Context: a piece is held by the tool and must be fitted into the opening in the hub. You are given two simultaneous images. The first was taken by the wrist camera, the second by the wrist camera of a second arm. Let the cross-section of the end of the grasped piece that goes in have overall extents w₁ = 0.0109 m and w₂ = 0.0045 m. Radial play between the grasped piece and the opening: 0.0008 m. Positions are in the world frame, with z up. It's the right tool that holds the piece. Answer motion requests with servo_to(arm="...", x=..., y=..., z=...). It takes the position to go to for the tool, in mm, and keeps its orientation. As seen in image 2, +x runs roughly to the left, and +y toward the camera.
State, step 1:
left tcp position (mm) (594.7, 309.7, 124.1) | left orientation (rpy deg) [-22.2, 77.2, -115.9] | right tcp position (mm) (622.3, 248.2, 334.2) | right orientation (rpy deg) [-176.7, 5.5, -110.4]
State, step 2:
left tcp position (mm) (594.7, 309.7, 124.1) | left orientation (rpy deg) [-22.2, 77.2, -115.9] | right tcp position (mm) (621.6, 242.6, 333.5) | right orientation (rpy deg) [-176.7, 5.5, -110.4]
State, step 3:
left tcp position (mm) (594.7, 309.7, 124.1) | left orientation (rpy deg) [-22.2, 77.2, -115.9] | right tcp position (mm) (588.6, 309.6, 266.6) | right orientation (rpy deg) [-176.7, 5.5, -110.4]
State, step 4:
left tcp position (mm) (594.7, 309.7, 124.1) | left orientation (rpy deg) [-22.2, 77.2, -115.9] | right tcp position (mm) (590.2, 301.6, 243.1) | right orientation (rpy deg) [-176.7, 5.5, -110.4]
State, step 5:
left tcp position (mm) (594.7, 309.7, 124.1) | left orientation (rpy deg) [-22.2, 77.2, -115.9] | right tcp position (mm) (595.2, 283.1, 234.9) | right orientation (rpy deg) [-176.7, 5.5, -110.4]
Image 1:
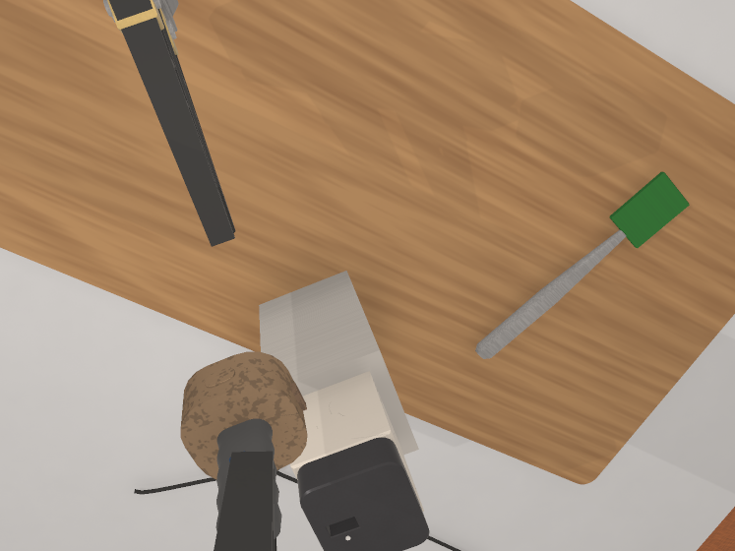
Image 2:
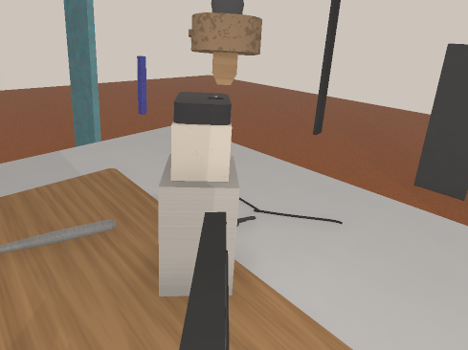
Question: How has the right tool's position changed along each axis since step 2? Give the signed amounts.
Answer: (-26.4, 40.5, -98.6)
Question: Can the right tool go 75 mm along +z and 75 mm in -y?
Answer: servo_to(arm="right", x=595.2, y=208.1, z=309.9)
